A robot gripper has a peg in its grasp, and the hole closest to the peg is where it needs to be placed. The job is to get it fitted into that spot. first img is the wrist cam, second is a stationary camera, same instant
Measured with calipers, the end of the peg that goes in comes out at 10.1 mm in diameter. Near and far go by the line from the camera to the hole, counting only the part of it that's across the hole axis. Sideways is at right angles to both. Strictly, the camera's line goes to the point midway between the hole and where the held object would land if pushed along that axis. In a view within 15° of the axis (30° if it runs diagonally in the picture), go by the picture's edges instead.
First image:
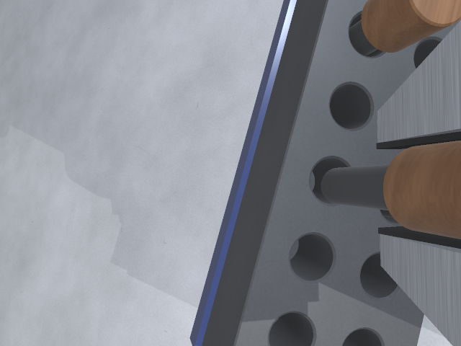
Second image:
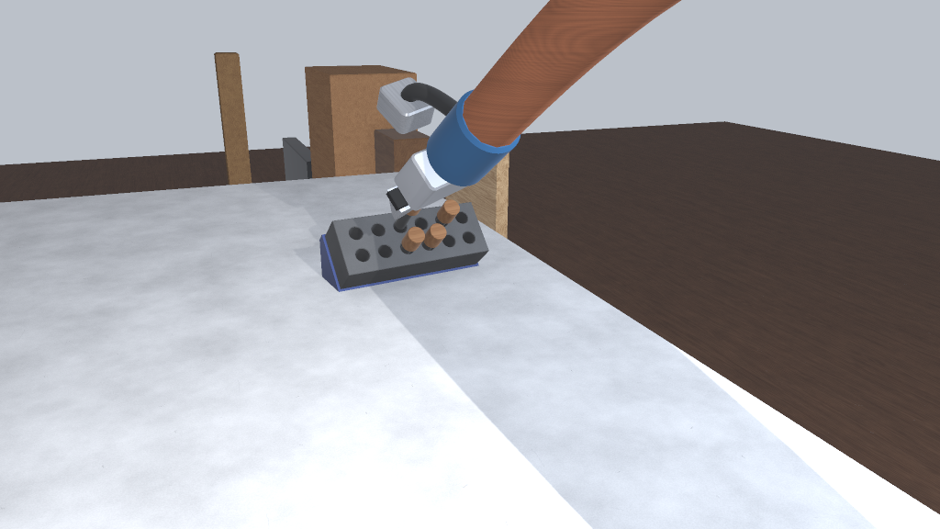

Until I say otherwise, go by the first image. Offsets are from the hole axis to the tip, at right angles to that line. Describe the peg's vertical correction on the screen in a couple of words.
Move it up

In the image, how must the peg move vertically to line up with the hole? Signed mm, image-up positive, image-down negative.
+1 mm
